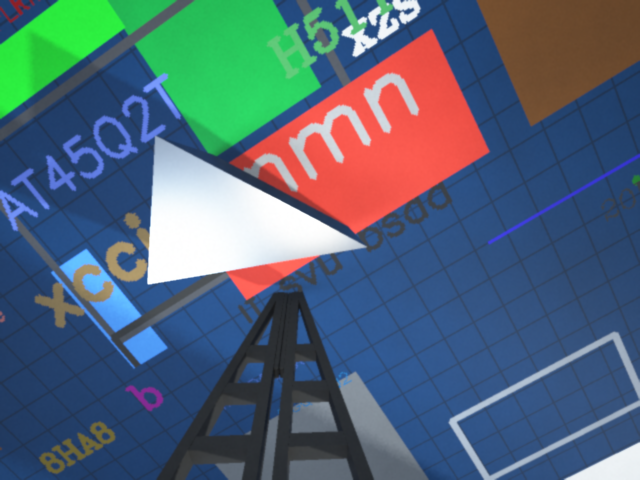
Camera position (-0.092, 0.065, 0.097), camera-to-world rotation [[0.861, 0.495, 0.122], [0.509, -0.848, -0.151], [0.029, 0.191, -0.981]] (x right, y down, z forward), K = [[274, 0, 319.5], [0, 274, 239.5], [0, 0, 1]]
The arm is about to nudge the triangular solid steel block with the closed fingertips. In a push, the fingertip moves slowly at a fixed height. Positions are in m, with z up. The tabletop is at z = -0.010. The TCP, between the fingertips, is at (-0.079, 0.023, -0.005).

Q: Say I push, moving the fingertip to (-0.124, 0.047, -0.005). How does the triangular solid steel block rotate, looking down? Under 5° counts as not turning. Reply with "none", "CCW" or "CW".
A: CW

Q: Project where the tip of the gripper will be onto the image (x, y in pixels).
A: (210, 184)

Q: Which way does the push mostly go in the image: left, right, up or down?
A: up

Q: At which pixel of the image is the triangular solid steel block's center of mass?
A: (243, 216)

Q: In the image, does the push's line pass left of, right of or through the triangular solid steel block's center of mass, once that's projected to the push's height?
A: Left of it
